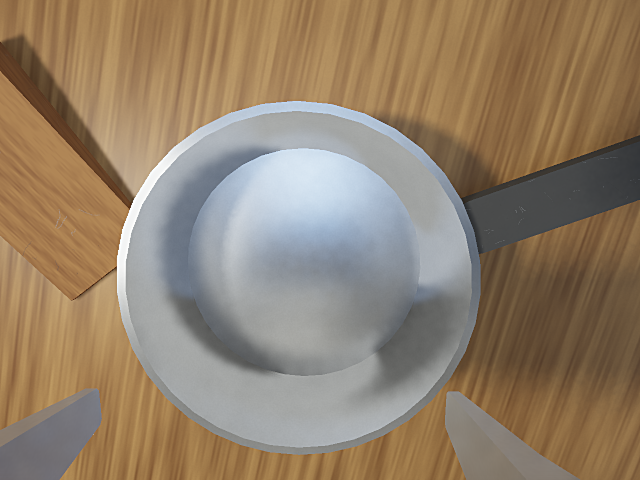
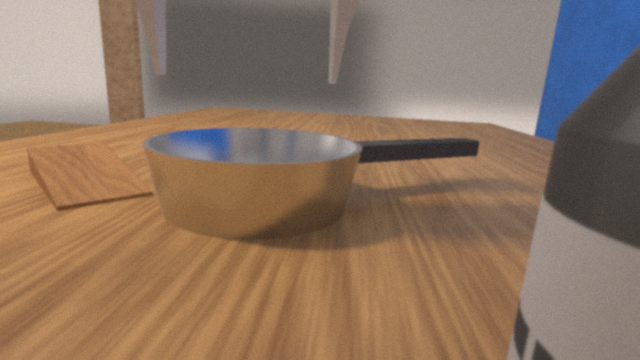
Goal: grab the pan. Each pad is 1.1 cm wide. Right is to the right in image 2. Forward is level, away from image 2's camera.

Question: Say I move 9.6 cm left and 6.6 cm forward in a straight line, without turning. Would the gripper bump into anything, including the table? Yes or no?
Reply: No
